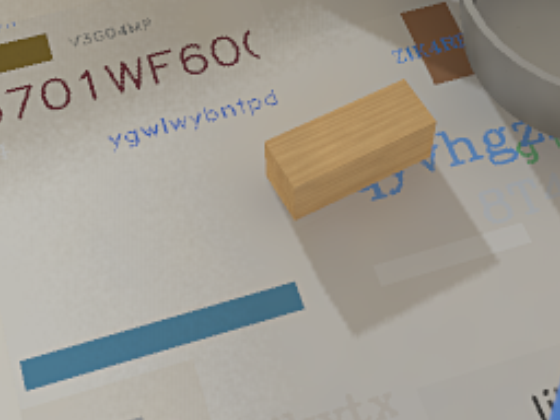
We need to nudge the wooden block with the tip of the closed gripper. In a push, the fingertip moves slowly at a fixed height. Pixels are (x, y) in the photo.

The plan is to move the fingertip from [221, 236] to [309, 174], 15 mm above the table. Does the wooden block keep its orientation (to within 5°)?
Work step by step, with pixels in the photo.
In the photo, it goes mostly right.
The center of mass is at [349, 149]. Projected to the push's height, it's at [350, 145].
The push's line passes through the center of mass.
Pushing right, through the center of mass, slides it with almost no turn.
Answer: Yes.
